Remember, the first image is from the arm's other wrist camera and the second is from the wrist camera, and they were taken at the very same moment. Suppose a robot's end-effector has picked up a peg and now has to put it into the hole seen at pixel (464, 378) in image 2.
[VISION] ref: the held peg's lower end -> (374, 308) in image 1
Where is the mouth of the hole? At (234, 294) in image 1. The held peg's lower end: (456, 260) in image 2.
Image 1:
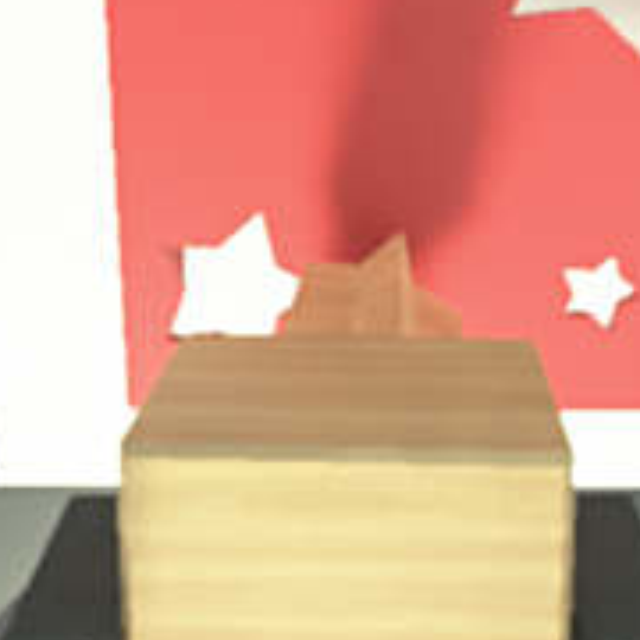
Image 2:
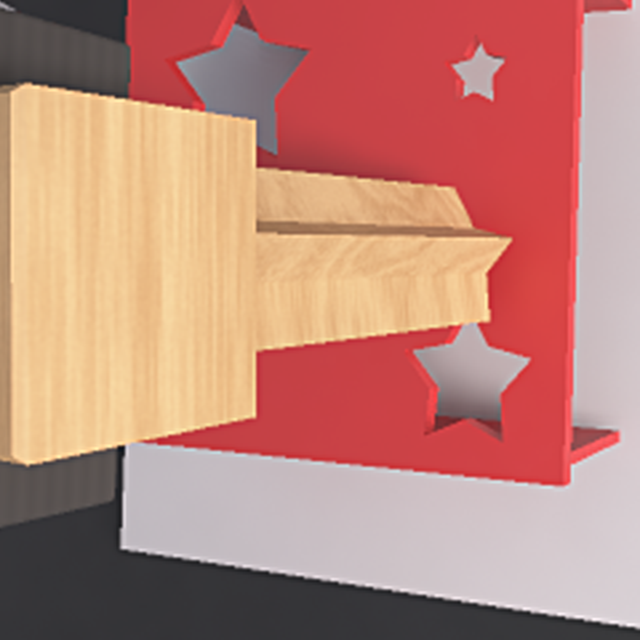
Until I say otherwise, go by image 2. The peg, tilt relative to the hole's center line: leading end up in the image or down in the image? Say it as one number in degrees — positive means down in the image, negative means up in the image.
-2
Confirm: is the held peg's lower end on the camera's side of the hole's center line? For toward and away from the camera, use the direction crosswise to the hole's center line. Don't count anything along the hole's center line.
yes
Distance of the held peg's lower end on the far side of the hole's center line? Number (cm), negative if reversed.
-0.27
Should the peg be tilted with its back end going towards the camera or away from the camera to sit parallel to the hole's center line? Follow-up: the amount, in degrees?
towards, 6 degrees
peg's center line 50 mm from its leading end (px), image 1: (365, 412)
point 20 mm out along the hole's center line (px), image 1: (222, 339)
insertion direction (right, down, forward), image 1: [0.00, -0.27, 0.96]
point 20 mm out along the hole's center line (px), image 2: (418, 387)
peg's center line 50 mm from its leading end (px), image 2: (287, 263)
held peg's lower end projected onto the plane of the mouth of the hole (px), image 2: (469, 261)
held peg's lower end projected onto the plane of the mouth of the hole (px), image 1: (373, 296)
